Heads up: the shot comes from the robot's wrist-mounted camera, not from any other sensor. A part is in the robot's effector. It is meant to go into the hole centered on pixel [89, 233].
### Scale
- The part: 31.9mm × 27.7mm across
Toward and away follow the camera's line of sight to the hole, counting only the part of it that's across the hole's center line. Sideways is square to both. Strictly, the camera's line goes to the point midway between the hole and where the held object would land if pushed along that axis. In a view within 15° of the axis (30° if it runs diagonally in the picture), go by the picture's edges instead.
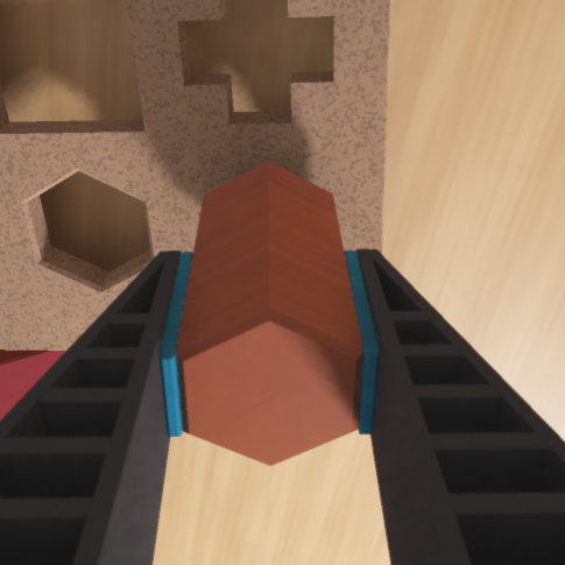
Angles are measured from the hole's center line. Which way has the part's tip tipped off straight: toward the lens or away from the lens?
Away from the lens, by 2°.
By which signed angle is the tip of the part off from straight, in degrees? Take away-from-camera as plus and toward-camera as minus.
+2°
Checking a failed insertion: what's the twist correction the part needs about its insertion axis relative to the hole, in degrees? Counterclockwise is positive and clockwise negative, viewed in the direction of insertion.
2°
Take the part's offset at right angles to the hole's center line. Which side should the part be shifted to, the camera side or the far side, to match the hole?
The far side, 23.6 mm.
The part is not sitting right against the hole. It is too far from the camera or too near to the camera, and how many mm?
Too near to the camera, by 23.6 mm.
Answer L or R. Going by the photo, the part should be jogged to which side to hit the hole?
L
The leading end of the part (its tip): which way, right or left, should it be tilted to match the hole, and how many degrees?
Right, 4°
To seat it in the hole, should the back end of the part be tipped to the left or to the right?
left
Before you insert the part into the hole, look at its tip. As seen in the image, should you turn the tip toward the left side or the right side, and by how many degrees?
The right side, 4 degrees
